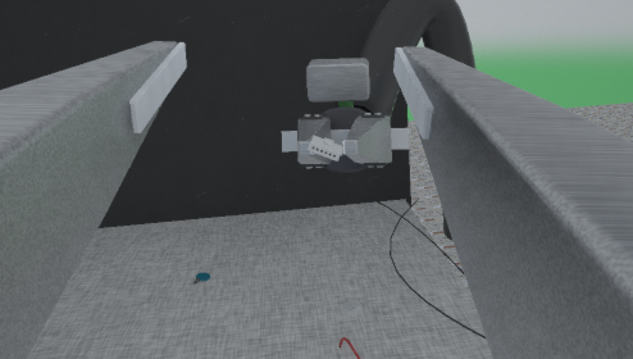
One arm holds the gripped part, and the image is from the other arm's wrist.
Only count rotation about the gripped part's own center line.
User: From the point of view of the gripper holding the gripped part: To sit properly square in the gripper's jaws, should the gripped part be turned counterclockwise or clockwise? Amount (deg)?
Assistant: 22° clockwise
